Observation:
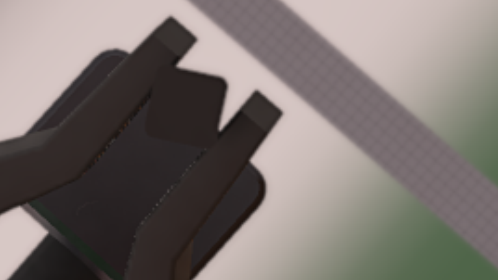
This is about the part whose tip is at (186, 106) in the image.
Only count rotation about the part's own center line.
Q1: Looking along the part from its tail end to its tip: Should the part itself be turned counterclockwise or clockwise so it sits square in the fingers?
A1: Counterclockwise

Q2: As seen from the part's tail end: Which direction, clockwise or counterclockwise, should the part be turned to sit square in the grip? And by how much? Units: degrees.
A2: Counterclockwise, 28.3 degrees

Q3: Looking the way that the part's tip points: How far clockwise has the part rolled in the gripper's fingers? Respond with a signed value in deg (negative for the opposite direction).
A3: 28.3

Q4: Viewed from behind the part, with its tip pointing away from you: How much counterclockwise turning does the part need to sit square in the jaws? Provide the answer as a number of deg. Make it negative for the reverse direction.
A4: 28.3
